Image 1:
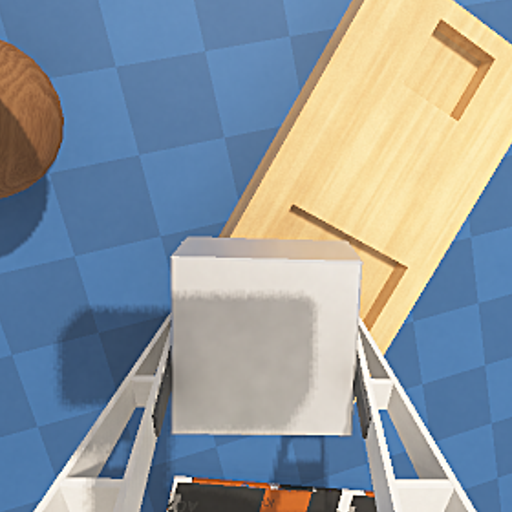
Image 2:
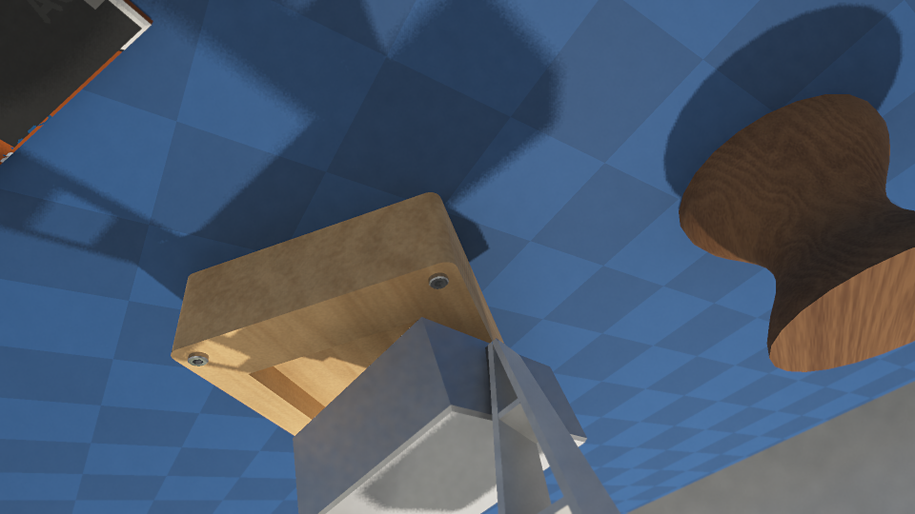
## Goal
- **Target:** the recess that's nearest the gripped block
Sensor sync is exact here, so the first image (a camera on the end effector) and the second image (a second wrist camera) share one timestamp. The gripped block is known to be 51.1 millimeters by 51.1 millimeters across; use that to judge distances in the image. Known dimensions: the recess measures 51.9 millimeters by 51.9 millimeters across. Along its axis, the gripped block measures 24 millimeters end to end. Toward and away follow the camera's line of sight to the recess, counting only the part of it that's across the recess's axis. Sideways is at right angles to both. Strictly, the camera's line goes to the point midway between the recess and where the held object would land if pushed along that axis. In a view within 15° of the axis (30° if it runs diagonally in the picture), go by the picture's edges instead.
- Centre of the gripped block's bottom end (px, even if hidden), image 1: (265, 314)
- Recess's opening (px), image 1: (317, 297)
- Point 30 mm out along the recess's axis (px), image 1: (341, 337)
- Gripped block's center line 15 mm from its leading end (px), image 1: (265, 335)
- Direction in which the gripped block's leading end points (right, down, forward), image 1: [-0.03, -0.13, 0.99]
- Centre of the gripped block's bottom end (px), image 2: (427, 397)
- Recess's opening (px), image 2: (373, 385)
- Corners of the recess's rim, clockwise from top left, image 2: (248, 374), (425, 317), (473, 394), (334, 435)
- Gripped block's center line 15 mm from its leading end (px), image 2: (442, 449)
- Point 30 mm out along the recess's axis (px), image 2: (380, 485)
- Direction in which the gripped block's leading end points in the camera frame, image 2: [-0.29, -0.67, 0.69]
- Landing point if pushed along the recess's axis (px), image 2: (420, 354)
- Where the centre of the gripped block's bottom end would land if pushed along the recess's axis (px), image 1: (261, 297)
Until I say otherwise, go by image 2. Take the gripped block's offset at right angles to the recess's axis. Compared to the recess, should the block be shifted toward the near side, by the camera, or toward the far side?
Toward the far side, 14.6 mm.
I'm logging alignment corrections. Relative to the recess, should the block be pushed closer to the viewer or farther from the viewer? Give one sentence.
It should be pushed farther from the viewer.
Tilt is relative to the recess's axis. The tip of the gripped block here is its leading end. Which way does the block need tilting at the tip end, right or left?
Right
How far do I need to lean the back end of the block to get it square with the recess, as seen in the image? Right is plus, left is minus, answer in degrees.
-7°
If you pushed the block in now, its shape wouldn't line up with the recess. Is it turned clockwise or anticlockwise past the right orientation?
It's turned anticlockwise past it.
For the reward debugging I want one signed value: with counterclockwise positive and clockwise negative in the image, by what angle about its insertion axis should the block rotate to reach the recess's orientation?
-28°
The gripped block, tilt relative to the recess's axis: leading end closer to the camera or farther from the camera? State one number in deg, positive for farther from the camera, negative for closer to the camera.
4
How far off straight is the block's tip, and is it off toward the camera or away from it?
4°, away from the camera
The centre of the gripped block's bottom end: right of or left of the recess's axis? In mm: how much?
15.1 mm right
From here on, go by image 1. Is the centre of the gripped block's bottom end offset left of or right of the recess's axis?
Left
